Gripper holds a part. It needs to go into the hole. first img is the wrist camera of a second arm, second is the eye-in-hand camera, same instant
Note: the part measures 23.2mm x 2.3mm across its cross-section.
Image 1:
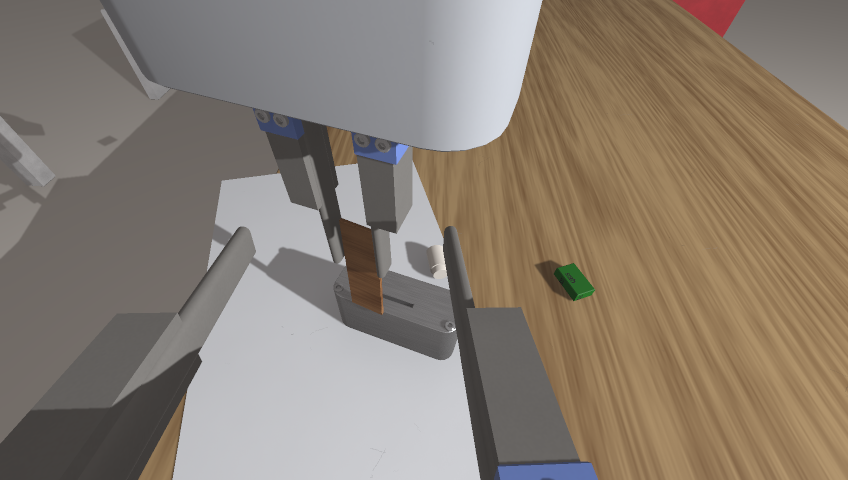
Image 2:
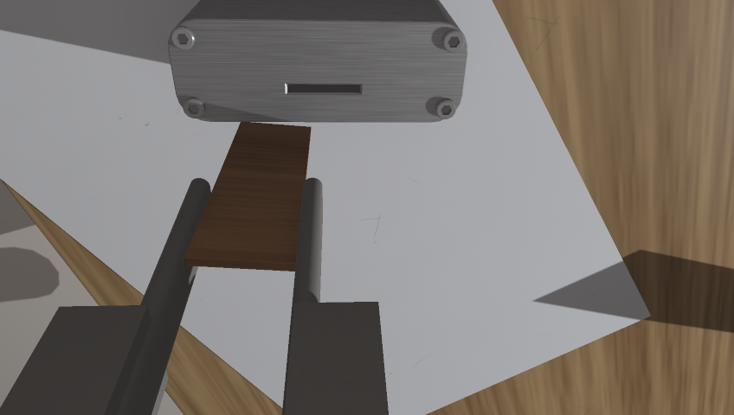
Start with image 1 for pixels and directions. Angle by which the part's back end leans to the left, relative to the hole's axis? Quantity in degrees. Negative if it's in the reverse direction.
-1
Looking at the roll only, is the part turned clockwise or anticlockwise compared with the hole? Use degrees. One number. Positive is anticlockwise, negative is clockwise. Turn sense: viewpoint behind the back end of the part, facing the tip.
-5
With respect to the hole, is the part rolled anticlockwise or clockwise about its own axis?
Clockwise
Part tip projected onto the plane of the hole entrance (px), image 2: [276, 126]
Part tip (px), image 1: [367, 307]
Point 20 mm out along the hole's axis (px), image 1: [396, 283]
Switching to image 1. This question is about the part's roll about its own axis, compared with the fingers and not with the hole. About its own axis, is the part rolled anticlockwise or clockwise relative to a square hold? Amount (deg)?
Clockwise, 5°
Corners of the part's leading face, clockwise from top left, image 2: [240, 121], [311, 126], [310, 133], [240, 127]
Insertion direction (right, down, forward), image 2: [-0.05, -0.54, 0.84]
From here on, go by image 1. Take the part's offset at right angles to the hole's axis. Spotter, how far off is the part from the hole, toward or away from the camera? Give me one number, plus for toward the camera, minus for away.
+3.6 mm
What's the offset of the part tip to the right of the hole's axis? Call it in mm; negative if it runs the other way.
-20.4
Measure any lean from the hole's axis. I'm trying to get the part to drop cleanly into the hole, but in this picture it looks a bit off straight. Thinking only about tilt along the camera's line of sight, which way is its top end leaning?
Away from the camera
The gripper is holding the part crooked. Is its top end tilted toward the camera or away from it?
away
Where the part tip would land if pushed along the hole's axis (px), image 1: [367, 308]
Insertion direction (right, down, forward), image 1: [-0.03, 0.66, 0.75]
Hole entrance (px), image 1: [397, 300]
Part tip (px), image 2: [276, 127]
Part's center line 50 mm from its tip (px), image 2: [257, 201]
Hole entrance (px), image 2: [323, 89]
